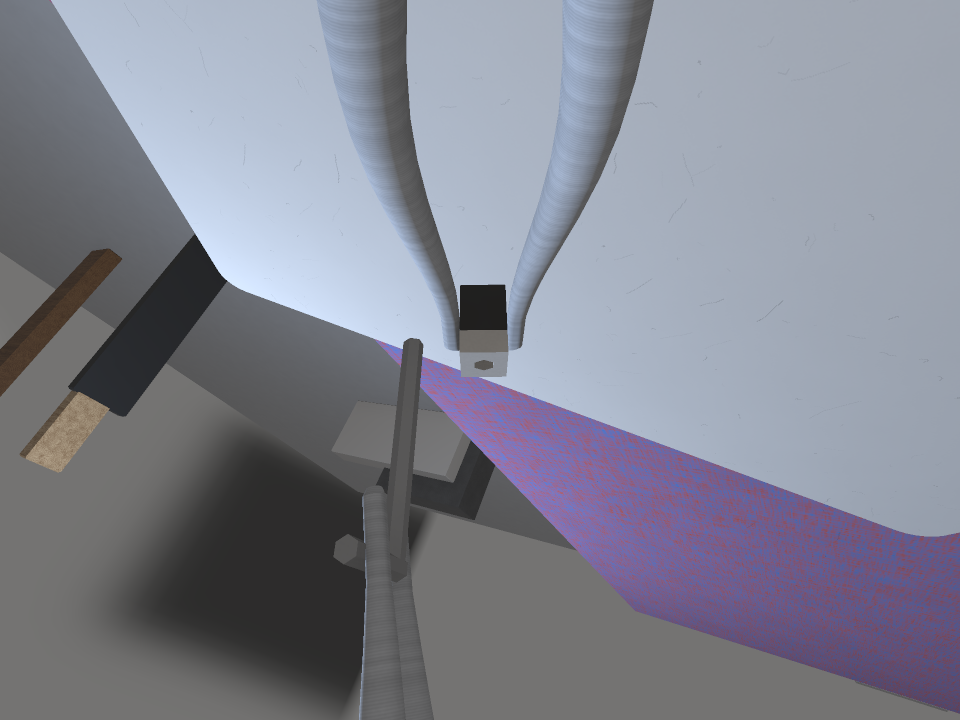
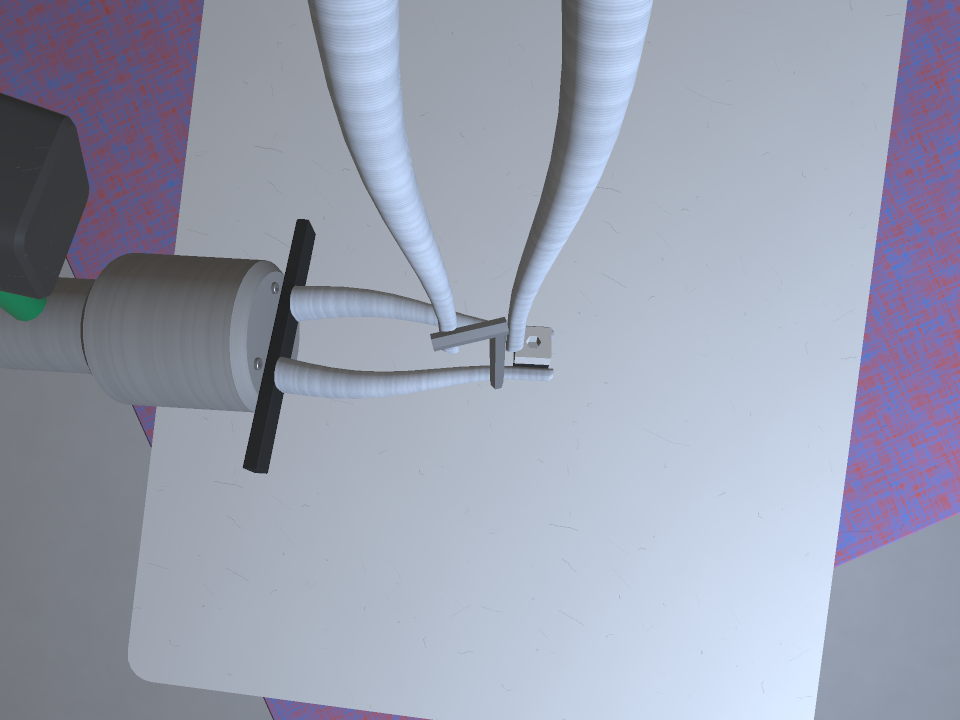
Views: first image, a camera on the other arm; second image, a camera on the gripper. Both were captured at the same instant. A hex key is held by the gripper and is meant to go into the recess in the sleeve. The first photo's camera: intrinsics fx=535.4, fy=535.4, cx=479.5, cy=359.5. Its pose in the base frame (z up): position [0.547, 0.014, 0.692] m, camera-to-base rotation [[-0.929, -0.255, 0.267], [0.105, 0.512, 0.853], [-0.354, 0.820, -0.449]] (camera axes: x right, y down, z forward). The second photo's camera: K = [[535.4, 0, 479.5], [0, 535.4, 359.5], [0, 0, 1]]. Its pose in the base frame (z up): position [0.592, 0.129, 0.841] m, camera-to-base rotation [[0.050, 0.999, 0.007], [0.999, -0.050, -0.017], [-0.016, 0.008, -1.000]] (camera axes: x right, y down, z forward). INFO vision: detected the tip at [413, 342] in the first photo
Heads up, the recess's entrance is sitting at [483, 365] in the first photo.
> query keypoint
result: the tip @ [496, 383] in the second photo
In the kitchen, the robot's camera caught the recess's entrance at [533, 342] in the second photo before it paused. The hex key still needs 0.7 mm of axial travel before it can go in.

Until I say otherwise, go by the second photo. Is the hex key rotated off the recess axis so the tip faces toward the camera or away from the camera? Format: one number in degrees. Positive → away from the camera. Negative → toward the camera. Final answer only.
+2

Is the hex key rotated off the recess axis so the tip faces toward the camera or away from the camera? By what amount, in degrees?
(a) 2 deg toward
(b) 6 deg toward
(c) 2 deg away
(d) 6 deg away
c

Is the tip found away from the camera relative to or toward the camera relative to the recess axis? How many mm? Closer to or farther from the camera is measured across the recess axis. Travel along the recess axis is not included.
toward, 20 mm

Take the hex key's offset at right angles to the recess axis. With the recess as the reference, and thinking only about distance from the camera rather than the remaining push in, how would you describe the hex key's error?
Closer to the camera than the target

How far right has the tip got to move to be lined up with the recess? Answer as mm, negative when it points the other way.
+12

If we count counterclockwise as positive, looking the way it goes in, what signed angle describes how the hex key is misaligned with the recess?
17°

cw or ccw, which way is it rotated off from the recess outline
ccw
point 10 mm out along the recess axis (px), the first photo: [484, 396]
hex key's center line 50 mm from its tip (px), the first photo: [395, 534]
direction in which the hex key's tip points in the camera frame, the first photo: [0.02, -0.86, 0.51]
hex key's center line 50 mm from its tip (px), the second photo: [497, 336]
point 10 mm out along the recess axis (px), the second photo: [535, 332]
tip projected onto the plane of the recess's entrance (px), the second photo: [496, 384]
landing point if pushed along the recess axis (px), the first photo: [413, 340]

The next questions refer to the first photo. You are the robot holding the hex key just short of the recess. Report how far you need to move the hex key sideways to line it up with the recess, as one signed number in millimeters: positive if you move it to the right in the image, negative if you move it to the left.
+20 mm

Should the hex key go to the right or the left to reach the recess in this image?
The right
